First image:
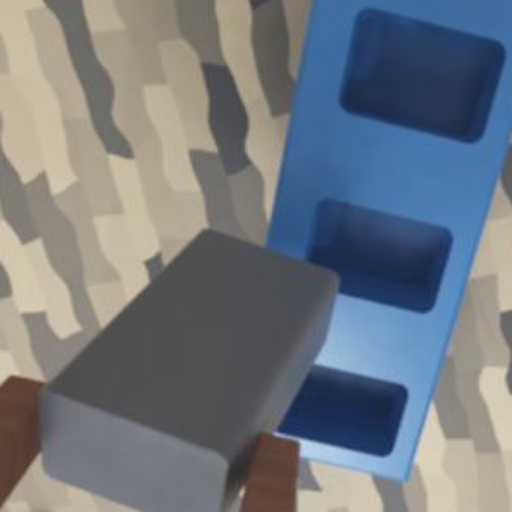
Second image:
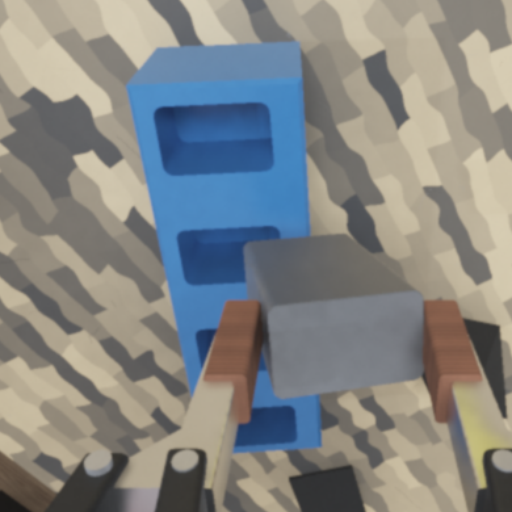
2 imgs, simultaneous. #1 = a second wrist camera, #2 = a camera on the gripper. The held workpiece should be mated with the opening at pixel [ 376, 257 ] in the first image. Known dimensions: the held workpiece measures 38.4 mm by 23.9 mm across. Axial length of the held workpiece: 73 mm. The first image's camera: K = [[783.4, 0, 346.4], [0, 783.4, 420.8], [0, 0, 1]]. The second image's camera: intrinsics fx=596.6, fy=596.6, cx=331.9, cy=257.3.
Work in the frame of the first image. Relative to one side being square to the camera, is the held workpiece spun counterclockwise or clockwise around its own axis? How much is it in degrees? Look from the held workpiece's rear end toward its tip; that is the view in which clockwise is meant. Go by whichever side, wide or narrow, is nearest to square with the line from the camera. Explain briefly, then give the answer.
Across its tip, its midline runs from [196, 265] to [333, 312]
Square to the camera, that would run from [204, 242] to [322, 333]
So it's rolled about 23° counterclockwise
Answer: 23° counterclockwise

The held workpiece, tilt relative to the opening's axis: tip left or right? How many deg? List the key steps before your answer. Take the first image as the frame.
Tip at [264, 288]
50 mm back along its center line: [181, 399]
If it were straight, that would be at [229, 347]
The difference has a component of 55.4 px left
At about 4.76 px/mm, that's 55.4 / 4.76 = 11.6 mm
Its rear end leans asin(11.6 / 50) = 13° that way, so its tip points right
Answer: 13° right

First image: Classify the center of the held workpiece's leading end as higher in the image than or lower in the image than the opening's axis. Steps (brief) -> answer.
Tip at [264, 288], opening at [376, 257]
Gap along the axis ≈ 27.1 mm
Pushed straight in, it lands at [277, 266]
Its miss has a component of 9.5 px toward the bottom of the picture
Scale that way ≈ 3.42 px/mm
Offset = 9.5 / 3.42 = 2.8 mm
Answer: Lower

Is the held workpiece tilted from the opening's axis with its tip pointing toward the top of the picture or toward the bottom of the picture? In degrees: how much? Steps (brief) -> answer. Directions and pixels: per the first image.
Tip at [264, 288]
50 mm back along its center line: [181, 399]
If it were straight, that would be at [229, 347]
The difference has a component of 57.1 px toward the bottom of the picture
At about 4.54 px/mm, that's 57.1 / 4.54 = 12.6 mm
Its rear end leans asin(12.6 / 50) = 15° that way, so its tip points toward the top of the picture
Answer: 15° up

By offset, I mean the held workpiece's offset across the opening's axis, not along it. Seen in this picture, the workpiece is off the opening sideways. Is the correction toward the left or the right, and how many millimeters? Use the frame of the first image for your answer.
Toward the right, 28.9 mm

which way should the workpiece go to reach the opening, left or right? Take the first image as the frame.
right

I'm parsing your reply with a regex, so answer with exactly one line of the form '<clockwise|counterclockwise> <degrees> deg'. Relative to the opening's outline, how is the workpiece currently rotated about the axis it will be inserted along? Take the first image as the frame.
clockwise 2 deg
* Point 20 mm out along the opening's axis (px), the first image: [375, 273]
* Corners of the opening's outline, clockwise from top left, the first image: [317, 195], [456, 229], [431, 316], [298, 284]
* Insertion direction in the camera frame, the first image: [0.05, -0.40, 0.92]
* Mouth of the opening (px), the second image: [231, 256]
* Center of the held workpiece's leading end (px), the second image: [299, 269]
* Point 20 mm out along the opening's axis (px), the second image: [227, 284]
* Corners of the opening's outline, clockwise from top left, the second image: [175, 230], [279, 225], [284, 280], [185, 286]
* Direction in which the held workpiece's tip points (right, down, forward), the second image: [-0.22, -0.23, 0.95]
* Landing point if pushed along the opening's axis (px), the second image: [298, 232]

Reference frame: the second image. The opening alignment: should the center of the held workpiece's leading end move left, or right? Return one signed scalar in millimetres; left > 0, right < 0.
25.9

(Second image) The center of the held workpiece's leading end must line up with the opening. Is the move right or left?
Left
